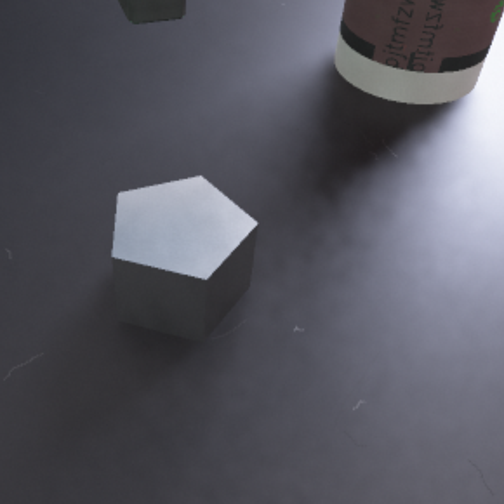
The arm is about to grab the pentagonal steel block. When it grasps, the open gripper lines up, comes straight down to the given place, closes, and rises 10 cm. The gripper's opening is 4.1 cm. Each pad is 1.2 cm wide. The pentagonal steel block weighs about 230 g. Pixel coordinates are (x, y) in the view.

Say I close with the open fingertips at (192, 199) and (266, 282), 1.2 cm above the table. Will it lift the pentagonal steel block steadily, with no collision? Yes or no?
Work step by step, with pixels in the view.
Way in: clear.
The fingers overlap it by 1.5 cm from their tips.
Width at the pads: 2.9 cm
Once gripped, the pads press on it about 20° from head-on.
Weight: about 230 g
Center of mass: (178, 256), 1.6 cm horizontally from the middle of where it's gripped
The pads can hold that.
Answer: Yes
